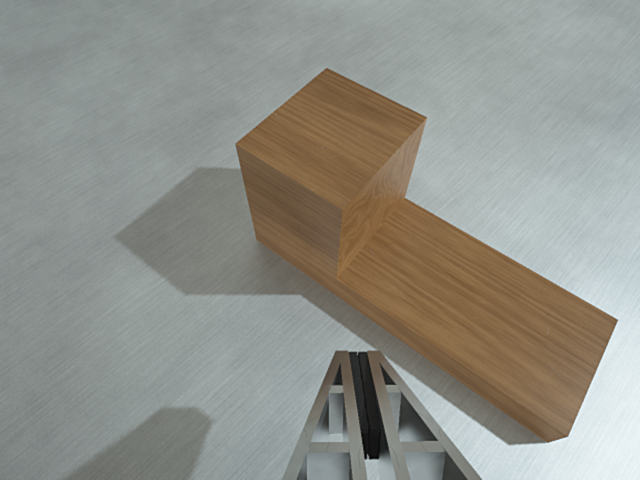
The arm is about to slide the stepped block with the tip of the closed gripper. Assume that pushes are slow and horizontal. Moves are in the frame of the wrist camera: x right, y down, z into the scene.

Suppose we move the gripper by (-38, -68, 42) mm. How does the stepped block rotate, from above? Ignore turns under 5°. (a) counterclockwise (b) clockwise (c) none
b
